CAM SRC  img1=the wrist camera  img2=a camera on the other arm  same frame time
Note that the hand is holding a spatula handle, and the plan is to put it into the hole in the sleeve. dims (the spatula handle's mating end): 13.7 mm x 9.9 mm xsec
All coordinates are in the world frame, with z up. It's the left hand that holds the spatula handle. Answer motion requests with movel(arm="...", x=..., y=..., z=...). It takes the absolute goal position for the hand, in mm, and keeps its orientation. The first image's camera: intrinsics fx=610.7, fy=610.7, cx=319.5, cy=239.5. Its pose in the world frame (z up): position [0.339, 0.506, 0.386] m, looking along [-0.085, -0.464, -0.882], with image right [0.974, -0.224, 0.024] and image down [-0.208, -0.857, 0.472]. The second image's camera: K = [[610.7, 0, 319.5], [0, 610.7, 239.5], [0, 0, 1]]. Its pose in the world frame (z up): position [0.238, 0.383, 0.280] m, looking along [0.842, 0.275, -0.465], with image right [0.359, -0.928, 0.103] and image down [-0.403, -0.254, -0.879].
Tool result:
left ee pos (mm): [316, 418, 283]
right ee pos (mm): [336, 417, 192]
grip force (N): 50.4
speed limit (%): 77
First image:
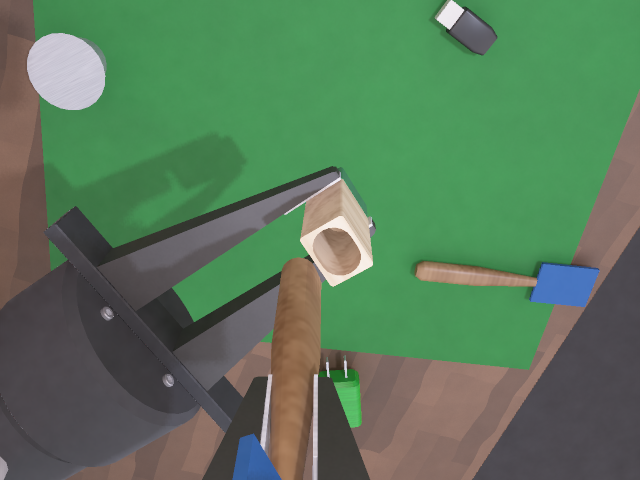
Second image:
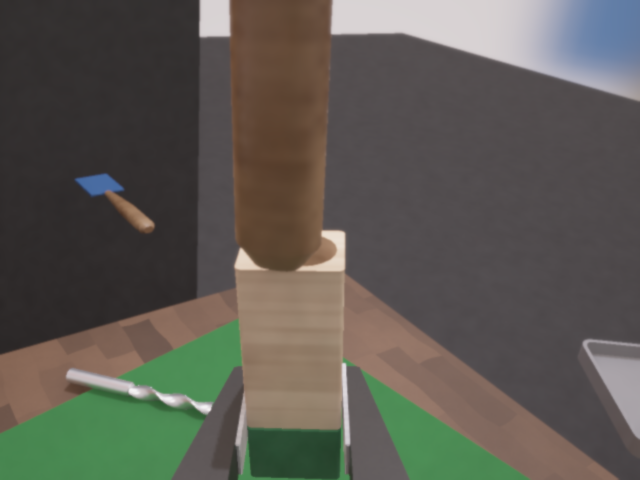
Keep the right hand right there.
movel(arm="right", x=336, y=417, z=192)
